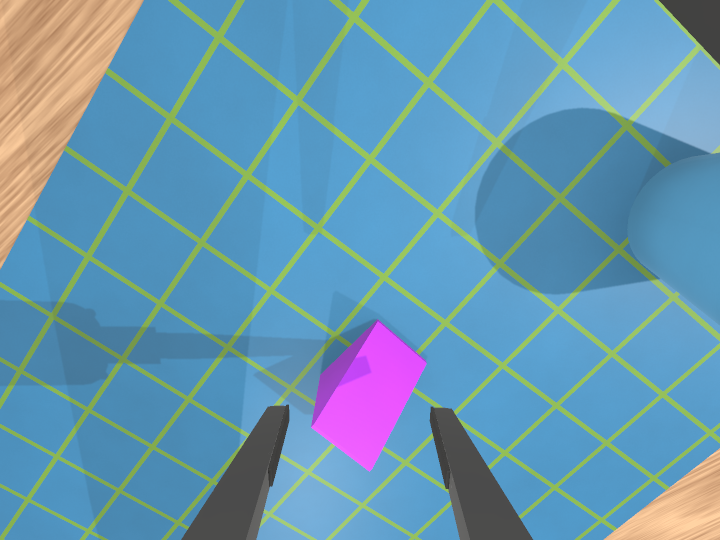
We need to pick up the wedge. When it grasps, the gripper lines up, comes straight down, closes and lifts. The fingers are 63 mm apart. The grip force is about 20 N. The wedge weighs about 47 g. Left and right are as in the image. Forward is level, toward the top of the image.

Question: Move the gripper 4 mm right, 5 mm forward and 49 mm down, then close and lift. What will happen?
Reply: It slips out of the fingers as they lift.

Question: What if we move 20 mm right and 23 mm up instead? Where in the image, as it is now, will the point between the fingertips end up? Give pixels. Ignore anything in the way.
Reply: [410, 450]

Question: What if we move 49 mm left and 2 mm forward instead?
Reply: [249, 408]

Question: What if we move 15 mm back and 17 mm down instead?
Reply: [359, 415]

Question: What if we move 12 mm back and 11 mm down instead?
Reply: [359, 419]
